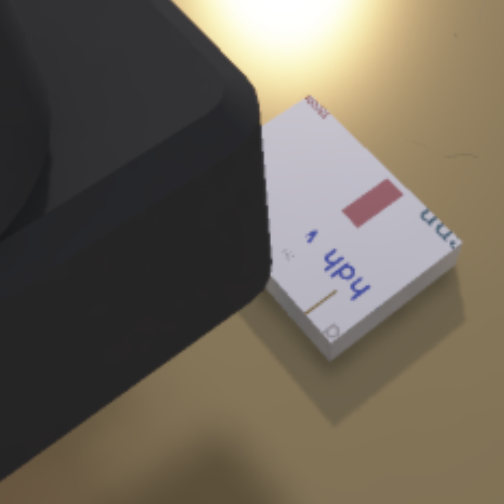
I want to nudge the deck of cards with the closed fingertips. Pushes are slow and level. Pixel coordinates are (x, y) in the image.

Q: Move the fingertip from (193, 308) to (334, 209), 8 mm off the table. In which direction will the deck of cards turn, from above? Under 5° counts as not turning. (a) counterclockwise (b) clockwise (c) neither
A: c
